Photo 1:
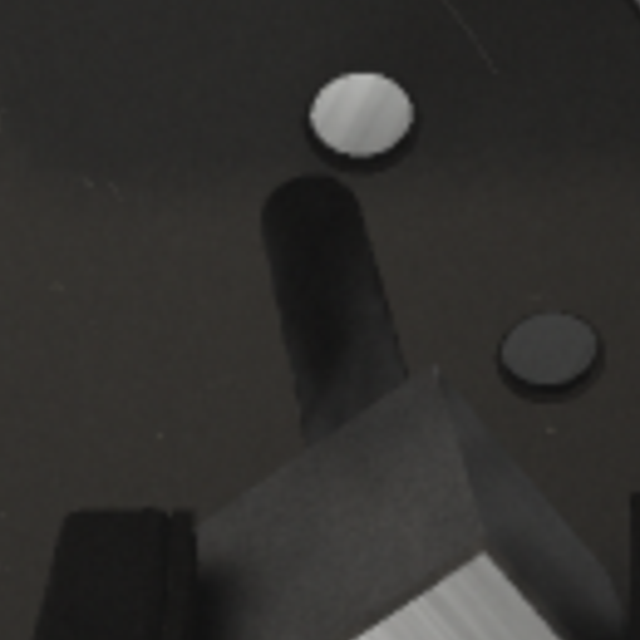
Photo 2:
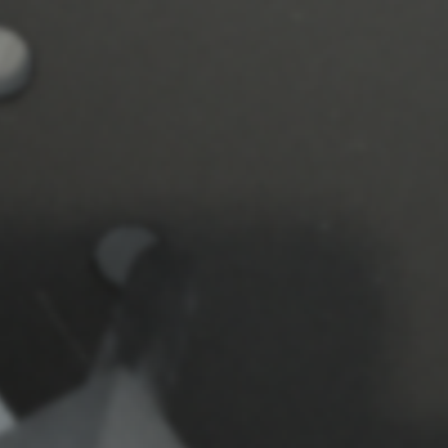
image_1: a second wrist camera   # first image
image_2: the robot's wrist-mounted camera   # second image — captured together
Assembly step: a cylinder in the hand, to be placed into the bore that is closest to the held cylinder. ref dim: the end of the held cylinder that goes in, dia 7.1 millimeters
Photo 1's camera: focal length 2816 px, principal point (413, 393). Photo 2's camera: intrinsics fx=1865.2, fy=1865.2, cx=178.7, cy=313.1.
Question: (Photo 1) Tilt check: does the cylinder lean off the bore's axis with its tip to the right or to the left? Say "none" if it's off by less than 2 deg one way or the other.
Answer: Left
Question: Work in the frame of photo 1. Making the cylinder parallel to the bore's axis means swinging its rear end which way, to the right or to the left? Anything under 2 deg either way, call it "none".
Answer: Left
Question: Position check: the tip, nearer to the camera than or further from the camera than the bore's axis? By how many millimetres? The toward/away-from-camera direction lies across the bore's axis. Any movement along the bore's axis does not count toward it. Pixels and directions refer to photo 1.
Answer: 2.2 mm further
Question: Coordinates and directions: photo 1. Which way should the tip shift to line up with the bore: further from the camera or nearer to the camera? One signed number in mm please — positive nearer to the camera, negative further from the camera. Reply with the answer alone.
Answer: 2.2
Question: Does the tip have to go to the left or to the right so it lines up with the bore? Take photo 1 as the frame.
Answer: Right
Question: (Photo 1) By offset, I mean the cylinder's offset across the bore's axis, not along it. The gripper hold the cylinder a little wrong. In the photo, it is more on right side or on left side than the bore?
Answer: Left side
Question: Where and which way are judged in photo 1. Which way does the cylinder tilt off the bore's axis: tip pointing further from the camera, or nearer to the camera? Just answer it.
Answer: Further
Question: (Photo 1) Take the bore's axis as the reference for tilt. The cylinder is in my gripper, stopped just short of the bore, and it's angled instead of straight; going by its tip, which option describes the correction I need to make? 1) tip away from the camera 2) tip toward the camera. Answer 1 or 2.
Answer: 2
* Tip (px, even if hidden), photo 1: (310, 217)
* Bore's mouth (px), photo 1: (362, 123)
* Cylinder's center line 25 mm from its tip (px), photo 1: (353, 391)
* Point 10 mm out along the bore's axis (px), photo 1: (366, 191)
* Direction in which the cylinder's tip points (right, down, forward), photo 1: [-0.14, -0.48, 0.87]
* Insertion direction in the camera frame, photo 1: [-0.04, -0.55, 0.84]
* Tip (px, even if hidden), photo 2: (165, 272)
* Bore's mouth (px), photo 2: (130, 260)
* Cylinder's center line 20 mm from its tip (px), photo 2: (137, 362)
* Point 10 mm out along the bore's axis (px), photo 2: (125, 294)
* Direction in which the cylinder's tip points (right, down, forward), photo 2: [0.12, -0.42, 0.90]
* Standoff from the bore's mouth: 9.5 mm
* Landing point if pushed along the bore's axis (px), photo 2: (168, 241)
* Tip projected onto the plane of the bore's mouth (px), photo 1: (308, 152)
